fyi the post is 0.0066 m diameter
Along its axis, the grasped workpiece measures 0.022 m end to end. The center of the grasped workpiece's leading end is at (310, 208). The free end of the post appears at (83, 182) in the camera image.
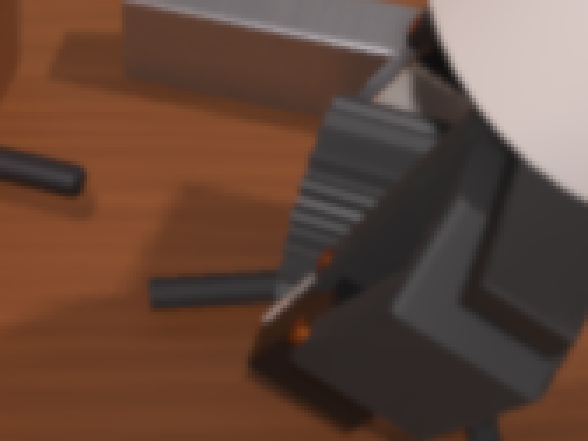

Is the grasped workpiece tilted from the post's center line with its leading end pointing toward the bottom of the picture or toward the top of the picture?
Up
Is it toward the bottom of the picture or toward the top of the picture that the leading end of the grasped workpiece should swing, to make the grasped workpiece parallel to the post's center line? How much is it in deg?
3° down
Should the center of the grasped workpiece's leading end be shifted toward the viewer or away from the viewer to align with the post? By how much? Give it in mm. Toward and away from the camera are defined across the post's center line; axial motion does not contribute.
Hard to tell from this view: somewhere between 5.0 mm toward and 7.0 mm away. I'd look again from closer, or from another side.
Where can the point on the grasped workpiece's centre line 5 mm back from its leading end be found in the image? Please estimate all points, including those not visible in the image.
(336, 215)
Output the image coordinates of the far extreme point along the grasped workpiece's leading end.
(323, 212)
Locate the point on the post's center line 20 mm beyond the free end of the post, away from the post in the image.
(185, 207)
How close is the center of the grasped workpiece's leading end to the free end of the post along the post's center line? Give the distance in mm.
42.9 mm
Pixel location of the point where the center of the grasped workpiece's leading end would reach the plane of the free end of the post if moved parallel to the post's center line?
(90, 156)
